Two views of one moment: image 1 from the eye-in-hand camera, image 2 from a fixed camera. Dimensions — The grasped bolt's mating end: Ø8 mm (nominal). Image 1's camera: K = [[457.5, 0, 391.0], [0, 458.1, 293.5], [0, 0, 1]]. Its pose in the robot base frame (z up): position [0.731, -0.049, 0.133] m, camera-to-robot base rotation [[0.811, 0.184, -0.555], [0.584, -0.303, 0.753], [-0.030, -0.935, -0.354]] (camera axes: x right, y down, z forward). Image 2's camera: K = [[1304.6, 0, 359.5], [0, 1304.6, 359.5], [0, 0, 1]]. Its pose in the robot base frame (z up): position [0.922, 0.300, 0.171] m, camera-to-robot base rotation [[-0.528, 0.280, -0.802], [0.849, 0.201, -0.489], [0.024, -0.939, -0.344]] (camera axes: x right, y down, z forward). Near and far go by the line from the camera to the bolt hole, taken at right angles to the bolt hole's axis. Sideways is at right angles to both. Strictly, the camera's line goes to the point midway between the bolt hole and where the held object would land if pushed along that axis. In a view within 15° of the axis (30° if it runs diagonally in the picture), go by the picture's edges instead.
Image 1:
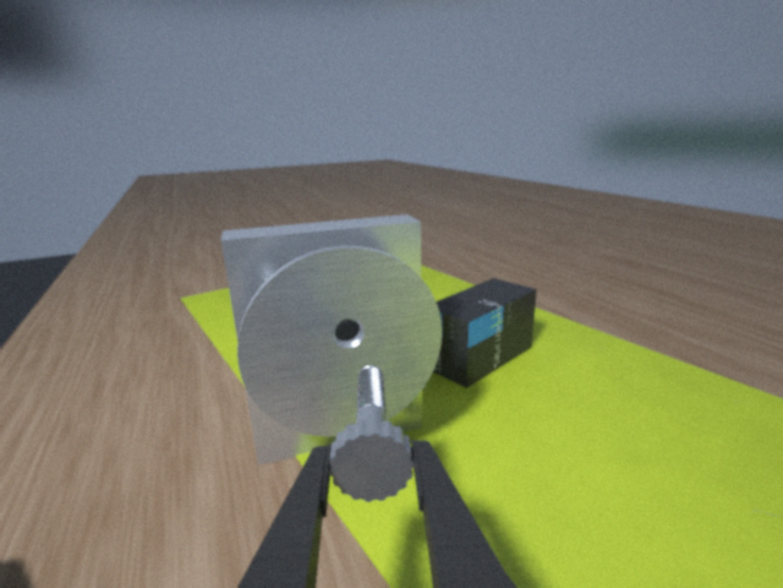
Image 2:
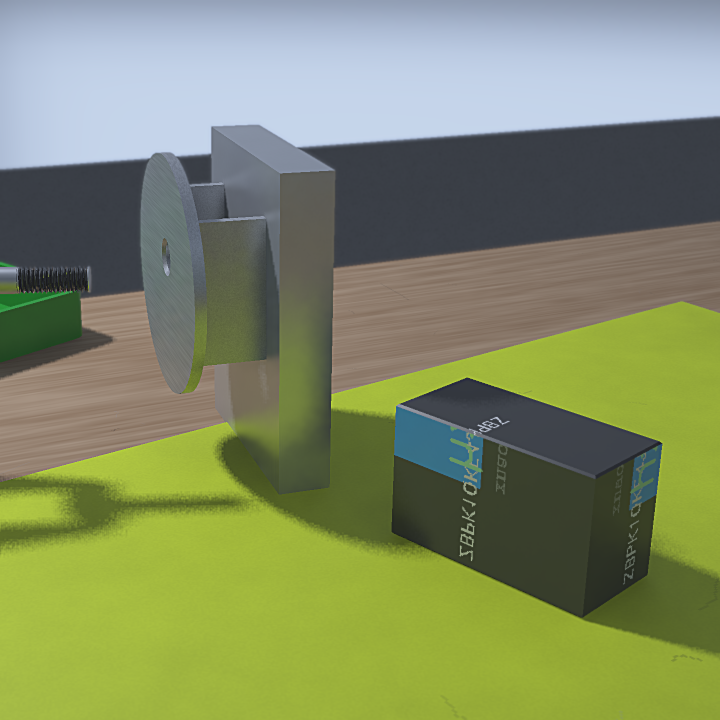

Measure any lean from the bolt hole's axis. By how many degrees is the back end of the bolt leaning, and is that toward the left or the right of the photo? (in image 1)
13°, toward the left.
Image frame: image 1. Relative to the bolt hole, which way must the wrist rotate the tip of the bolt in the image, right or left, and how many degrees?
Left, 13 degrees
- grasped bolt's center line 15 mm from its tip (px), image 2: [37, 279]
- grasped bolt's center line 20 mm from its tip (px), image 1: [371, 415]
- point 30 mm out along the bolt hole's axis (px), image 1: [370, 376]
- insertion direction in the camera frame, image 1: [-0.29, -0.33, 0.90]
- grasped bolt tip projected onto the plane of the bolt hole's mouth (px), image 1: [354, 344]
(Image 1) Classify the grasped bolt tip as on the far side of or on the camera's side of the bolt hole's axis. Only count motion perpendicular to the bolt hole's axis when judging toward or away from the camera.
far side
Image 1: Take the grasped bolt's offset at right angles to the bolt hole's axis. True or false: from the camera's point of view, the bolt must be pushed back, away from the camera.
False
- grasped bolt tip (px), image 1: [370, 376]
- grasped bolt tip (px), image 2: [90, 279]
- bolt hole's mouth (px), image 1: [348, 333]
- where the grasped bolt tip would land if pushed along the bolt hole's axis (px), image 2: [167, 273]
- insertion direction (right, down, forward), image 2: [0.93, -0.10, 0.34]
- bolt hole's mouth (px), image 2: [166, 257]
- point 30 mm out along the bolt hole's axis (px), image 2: [63, 264]
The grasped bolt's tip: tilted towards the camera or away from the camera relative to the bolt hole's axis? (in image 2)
towards
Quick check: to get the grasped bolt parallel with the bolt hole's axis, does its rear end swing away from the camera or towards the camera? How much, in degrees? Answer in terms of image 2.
14 degrees towards
